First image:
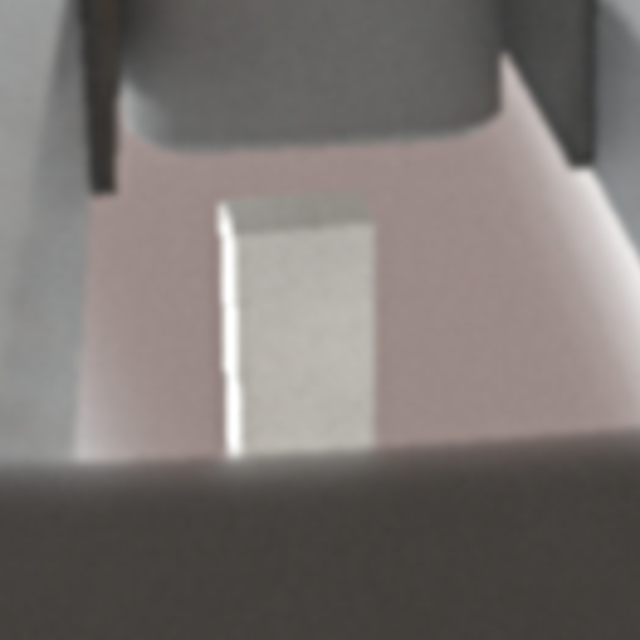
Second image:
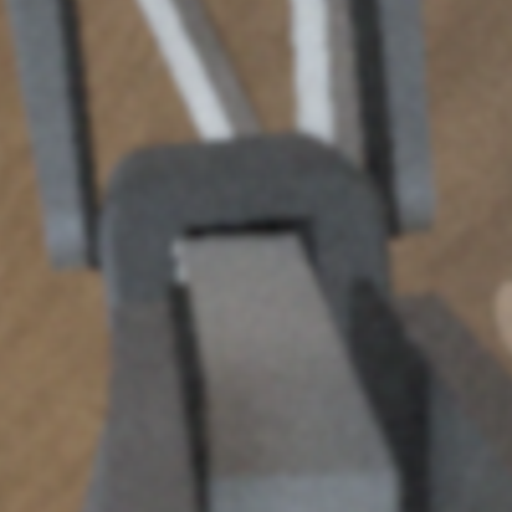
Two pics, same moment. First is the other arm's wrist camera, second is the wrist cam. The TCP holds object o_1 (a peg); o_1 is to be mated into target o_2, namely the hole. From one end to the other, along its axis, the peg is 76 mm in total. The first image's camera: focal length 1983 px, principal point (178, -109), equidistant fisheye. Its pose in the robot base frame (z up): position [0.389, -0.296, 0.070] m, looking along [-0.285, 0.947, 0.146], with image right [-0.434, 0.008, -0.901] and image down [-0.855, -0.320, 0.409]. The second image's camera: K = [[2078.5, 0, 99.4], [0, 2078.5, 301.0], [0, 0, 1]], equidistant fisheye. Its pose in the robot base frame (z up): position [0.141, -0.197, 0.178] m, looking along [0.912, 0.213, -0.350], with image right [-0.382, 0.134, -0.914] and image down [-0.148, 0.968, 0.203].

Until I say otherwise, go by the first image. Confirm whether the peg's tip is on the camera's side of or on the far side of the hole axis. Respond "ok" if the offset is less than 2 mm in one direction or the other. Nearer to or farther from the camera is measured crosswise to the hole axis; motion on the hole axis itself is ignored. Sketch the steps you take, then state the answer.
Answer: Leading end at (297, 212), hole at (320, 109)
Gap along the axis ≈ 8.6 mm
Pushed straight in, it lands at (294, 112)
Its miss has a component of 2.0 px towards the camera
Scale that way ≈ 4.58 px/mm
Offset = 2.0 / 4.58 = 0.4 mm
=> ok
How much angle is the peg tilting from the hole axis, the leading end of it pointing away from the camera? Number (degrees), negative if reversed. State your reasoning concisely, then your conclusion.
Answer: Leading end at (297, 212)
20 mm back along its center line: (300, 419)
If it were straight, that would be at (302, 428)
The difference has a component of 8.2 px away from the camera
At about 5.91 px/mm, that's 8.2 / 5.91 = 1.4 mm
Its tail end leans asin(1.4 / 20) = 4° that way, so its leading end points towards the camera
=> -4
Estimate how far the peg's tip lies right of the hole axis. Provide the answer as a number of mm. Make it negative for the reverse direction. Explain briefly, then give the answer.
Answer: Leading end at (297, 212), hole at (320, 109)
Gap along the axis ≈ 8.6 mm
Pushed straight in, it lands at (294, 112)
Its miss has a component of 25.7 px left
Scale that way ≈ 12.76 px/mm
Offset = 25.7 / 12.76 = 2.0 mm
=> -2.0
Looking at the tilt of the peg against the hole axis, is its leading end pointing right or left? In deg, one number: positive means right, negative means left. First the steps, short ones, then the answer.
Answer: Leading end at (297, 212)
20 mm back along its center line: (300, 419)
If it were straight, that would be at (302, 428)
The difference has a component of 1.7 px left
At about 11.91 px/mm, that's 1.7 / 11.91 = 0.1 mm
Its tail end leans asin(0.1 / 20) = 0° that way
=> 0
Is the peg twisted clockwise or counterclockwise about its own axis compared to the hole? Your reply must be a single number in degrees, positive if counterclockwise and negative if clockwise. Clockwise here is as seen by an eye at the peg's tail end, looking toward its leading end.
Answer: -4
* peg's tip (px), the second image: (237, 269)
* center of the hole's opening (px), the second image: (253, 258)
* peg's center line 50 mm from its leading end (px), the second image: (273, 408)
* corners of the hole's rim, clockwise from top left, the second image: (185, 227), (314, 214), (321, 289), (193, 302)
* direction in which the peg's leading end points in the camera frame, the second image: [0.01, -0.22, 0.98]
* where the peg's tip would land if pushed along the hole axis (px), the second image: (233, 257)
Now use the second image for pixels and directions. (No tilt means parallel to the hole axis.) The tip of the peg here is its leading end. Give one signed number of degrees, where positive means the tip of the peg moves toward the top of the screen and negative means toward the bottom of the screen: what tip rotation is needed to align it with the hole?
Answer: -4
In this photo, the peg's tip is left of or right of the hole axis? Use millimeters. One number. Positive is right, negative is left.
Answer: -2.1
